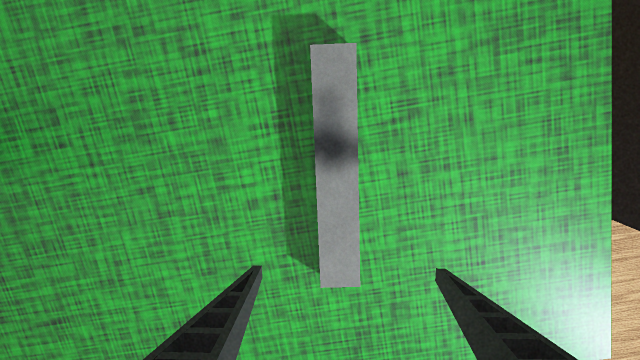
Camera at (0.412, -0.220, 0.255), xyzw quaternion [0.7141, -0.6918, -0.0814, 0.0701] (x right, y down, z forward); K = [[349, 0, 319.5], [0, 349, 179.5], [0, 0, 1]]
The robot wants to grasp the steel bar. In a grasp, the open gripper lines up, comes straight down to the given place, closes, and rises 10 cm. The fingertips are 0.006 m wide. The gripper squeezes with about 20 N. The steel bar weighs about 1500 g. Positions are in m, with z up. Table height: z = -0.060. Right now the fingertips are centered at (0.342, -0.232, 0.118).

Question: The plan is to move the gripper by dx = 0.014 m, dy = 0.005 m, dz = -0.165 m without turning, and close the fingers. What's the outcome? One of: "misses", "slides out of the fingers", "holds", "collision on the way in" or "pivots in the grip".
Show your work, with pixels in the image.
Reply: Open fingertips: (290, 168) and (374, 169)
Their height above the table: 0.013 m
Way in: clear.
The fingers overlap it by 0.012 m from their tips.
Width at the pads: 0.036 m
Once gripped, the pads press on it head-on.
Weight: about 1500 g
Center of mass: (336, 171), 0.002 m horizontally from the middle of where it's gripped
The pads can hold that.
Answer: holds
